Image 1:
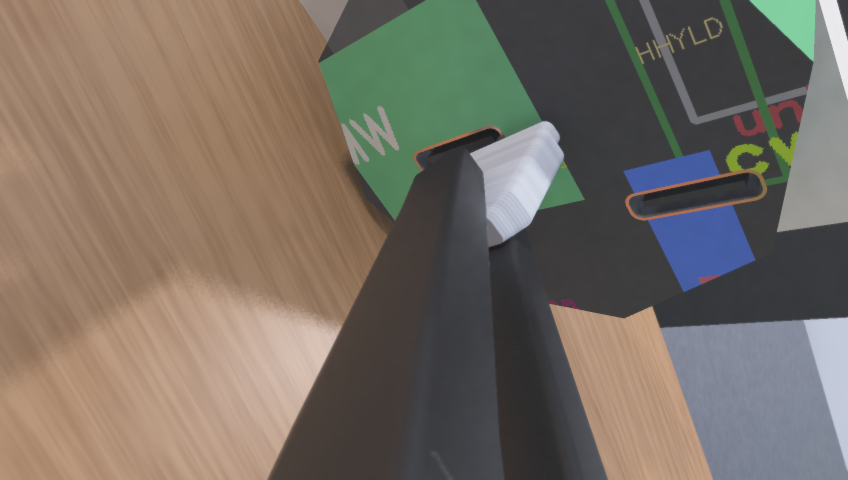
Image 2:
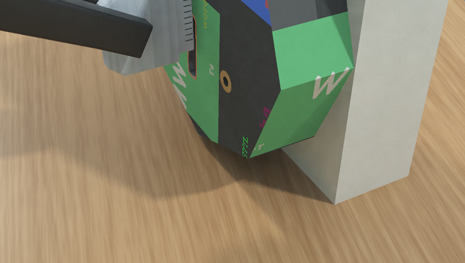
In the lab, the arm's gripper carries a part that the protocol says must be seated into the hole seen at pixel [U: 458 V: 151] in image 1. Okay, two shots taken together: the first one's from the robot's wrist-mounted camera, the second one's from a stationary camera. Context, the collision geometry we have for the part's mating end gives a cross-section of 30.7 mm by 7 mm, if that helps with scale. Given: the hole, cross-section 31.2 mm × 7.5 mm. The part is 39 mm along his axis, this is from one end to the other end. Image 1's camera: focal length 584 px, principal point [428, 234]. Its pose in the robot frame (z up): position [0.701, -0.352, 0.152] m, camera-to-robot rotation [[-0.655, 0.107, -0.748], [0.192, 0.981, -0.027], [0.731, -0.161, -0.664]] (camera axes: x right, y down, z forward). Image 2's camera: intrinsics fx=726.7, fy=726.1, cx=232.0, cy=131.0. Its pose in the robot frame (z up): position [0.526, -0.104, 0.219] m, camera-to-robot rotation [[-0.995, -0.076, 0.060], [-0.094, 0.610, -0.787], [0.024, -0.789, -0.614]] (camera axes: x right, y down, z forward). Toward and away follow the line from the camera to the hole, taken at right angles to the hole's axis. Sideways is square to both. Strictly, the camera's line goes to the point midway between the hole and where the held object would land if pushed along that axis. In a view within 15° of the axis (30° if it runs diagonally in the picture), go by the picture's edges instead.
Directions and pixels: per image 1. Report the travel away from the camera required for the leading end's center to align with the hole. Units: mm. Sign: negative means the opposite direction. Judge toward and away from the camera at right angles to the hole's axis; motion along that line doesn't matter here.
13
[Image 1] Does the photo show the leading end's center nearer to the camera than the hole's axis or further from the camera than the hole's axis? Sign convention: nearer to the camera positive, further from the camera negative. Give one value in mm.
13
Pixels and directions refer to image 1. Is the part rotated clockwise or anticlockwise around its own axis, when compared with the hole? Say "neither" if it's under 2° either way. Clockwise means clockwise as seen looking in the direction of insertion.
anticlockwise
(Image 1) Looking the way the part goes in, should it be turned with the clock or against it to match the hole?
With it
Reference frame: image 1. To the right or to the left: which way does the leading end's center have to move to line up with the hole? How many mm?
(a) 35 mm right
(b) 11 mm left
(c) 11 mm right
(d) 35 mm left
b
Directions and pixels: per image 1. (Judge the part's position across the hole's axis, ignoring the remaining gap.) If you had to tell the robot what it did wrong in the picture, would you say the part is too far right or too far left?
I'd say it's too far right.
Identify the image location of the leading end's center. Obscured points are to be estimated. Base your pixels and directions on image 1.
[508, 149]
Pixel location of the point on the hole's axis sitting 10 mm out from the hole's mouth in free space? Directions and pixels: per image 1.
[444, 171]
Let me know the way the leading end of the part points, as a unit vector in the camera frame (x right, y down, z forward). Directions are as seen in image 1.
[0.43, -0.64, 0.63]
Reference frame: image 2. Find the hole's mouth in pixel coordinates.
[192, 46]
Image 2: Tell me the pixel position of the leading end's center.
[189, 16]
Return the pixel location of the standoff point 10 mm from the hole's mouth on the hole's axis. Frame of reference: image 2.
[171, 51]
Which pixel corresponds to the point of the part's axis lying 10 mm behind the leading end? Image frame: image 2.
[167, 21]
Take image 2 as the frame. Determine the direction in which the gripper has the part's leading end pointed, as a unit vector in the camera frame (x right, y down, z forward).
[0.87, -0.28, 0.39]
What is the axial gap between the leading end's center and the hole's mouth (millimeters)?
3
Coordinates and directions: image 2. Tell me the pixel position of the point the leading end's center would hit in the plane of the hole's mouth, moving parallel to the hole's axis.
[194, 14]
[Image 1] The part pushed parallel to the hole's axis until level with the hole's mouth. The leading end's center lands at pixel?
[512, 144]
